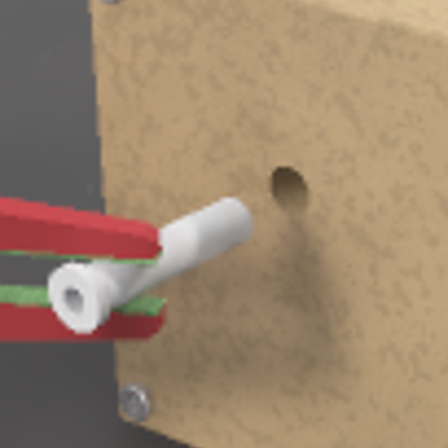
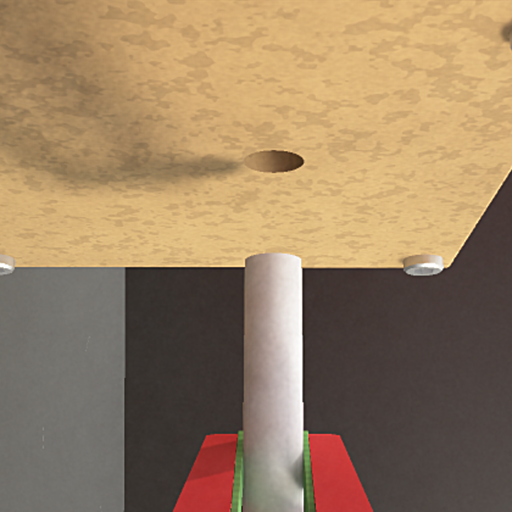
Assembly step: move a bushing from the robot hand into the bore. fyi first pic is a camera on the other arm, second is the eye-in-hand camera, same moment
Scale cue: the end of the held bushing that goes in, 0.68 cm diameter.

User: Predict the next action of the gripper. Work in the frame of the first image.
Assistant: It's lined up and straight, so slide it straight in.
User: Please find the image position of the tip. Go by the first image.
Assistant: (234, 220)
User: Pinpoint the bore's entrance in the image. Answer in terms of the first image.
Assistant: (289, 190)
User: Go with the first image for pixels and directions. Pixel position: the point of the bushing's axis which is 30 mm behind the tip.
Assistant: (86, 294)
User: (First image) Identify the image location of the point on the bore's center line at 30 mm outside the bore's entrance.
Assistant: (149, 260)
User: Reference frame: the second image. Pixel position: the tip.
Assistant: (273, 260)
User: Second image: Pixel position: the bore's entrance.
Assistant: (273, 161)
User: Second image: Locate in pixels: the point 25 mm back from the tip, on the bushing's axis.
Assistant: (273, 474)
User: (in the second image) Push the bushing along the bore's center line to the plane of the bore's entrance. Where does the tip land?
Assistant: (273, 162)
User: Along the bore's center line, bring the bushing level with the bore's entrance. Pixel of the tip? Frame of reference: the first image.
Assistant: (291, 191)
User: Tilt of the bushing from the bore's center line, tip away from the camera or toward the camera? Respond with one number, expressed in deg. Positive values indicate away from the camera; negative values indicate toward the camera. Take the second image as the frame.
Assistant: -0.1
